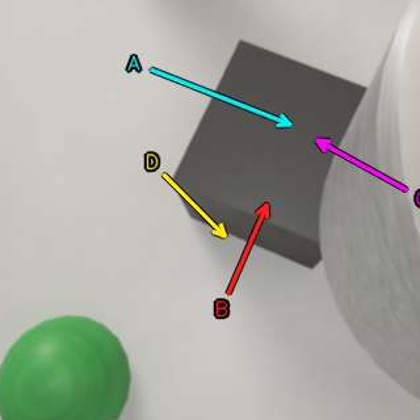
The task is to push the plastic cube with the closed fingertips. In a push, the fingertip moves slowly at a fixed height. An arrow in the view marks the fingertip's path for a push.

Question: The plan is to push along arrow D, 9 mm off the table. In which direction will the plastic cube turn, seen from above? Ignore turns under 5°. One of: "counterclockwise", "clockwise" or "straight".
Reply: counterclockwise
